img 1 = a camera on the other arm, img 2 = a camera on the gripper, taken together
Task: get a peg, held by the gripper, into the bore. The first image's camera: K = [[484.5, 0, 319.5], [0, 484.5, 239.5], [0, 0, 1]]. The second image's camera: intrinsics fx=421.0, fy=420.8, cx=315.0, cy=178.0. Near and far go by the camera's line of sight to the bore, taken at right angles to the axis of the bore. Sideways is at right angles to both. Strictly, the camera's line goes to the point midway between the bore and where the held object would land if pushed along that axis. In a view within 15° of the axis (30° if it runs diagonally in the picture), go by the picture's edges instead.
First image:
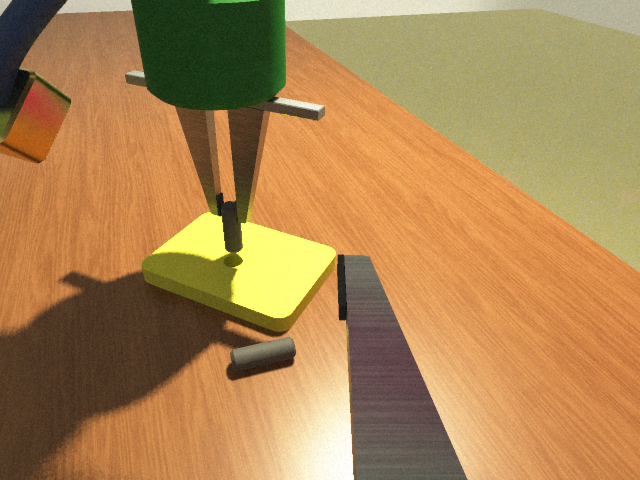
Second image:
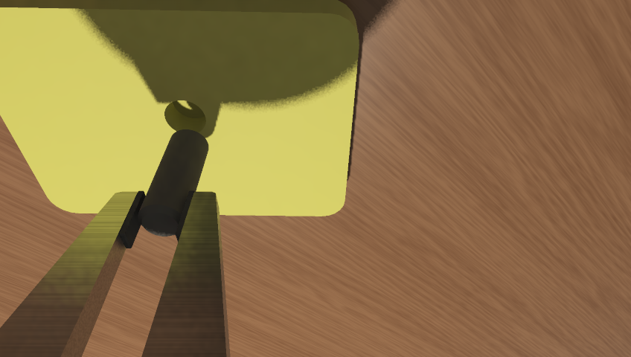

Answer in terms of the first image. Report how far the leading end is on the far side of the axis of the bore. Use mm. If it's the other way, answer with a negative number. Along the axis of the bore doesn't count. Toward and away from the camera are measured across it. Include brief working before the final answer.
The first image: leading end at (234, 249), bore at (233, 261)
The second image: leading end at (190, 142), bore at (185, 117)
Let g be the gap along the axis, d the offset away from the first image's camera, and s the offset to the right in the first image
s ≈ 1.5 mm
In the first image it looks 8.3 mm out along the axis: 0.79 g + 0.61 d = 8.3
In the second image it looks 4.4 mm across the axis (right is positive): 0.9 d - 0.43 s = 4.4
Solving: g = 6.2 mm, d = 5.6 mm
Answer: 5.6
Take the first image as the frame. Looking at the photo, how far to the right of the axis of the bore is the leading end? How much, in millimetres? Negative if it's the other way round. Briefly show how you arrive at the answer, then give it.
Leading end at (234, 249), bore at (233, 261)
Gap along the axis ≈ 6.3 mm
Pushed straight in, it lands at (234, 256)
Its miss has a component of 2.1 px right
Scale that way ≈ 1.44 px/mm
Offset = 2.1 / 1.44 = 1.5 mm
Answer: 1.5
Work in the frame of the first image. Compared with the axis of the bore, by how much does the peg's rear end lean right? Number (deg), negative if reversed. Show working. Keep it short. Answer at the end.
Leading end at (234, 249)
30 mm back along its center line: (230, 212)
If it were straight, that would be at (230, 212)
The difference has a component of 0.0 px left
At about 1.52 px/mm, that's 0.0 / 1.52 = 0.0 mm
Its rear end leans asin(0.0 / 30) = 0° that way
Answer: 0
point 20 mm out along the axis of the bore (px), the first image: (230, 237)
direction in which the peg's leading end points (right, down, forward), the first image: [-0.03, 0.82, 0.58]
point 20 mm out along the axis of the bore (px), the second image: (169, 155)
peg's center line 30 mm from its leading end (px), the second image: (166, 207)
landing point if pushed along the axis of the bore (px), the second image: (194, 131)
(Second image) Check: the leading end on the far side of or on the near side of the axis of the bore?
far side
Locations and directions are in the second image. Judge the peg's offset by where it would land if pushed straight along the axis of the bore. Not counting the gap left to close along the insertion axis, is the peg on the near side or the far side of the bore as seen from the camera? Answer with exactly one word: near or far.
far
